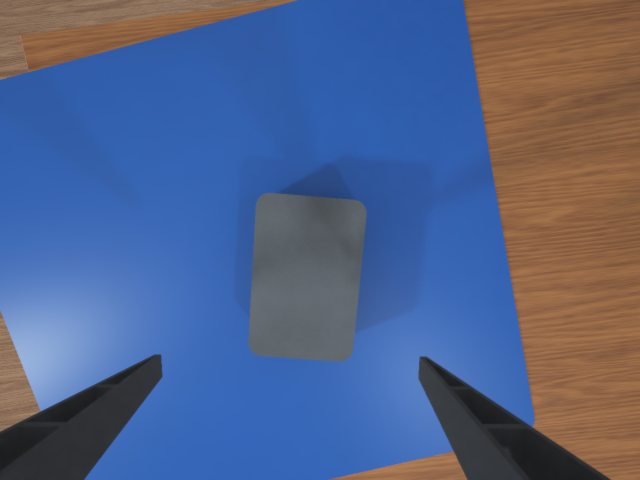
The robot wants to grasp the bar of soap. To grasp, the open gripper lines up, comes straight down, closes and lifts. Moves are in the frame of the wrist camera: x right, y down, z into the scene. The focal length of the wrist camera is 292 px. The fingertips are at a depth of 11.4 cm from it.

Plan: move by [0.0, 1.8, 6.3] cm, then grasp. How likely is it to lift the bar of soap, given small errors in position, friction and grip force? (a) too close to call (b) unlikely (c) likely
a
